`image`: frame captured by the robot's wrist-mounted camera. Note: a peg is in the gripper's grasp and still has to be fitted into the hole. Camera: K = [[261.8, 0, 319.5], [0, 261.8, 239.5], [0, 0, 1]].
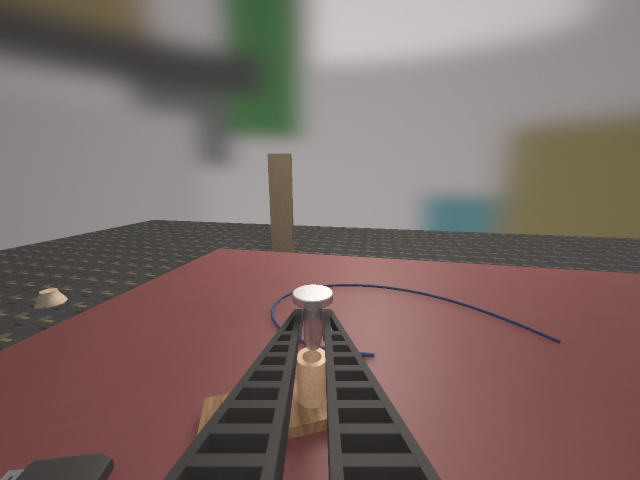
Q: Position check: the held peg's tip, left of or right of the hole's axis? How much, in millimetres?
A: Right, 0.7 mm
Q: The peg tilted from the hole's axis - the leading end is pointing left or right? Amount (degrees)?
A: 0 degrees
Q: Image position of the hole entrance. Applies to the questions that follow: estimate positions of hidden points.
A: [311, 356]
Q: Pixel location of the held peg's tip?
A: [313, 346]
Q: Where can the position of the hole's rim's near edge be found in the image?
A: [311, 362]
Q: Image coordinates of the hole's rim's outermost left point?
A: [302, 356]
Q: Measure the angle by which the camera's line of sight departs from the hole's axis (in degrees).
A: 52 degrees
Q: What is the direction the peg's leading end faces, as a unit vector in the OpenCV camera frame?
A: [0.00, 0.98, 0.22]
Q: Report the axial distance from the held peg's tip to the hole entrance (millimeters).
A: 6.4 mm
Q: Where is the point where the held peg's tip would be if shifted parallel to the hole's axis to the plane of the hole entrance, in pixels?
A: [313, 356]
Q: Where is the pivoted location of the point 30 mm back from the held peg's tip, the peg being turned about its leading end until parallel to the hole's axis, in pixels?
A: [312, 300]
